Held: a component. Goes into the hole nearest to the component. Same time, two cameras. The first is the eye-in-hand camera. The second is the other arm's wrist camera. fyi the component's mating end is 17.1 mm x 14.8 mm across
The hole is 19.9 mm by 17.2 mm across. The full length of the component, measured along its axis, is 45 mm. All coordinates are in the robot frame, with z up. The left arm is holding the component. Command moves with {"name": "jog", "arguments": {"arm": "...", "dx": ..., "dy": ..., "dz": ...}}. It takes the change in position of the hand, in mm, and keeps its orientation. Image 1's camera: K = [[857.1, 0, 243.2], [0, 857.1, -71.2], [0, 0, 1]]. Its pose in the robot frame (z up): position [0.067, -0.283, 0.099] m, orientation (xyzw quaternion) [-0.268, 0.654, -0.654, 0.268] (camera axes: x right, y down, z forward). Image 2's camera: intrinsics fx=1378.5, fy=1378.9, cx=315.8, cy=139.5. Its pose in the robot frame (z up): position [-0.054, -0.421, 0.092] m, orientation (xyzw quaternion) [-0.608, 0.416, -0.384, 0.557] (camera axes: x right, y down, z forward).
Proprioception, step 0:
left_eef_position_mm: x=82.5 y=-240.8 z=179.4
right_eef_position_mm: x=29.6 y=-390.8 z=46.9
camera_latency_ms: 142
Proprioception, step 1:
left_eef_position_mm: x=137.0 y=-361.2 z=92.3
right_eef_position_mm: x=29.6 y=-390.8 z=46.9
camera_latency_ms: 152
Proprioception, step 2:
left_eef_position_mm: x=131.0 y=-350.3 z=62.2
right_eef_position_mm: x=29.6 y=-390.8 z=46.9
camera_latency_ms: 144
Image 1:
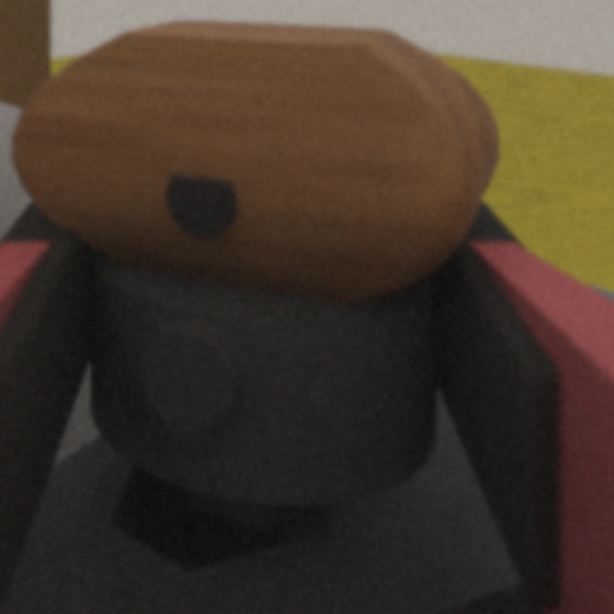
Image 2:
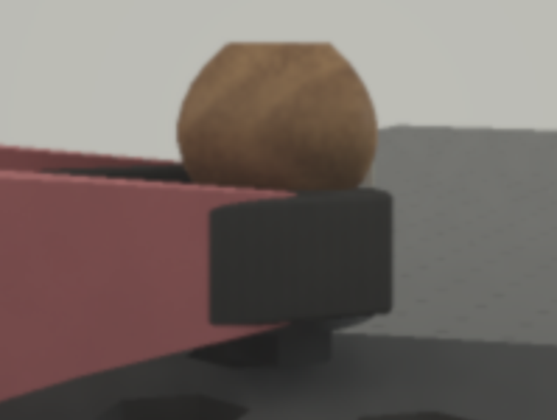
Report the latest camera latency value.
144 ms
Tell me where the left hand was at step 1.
x=137.0 y=-361.2 z=92.3
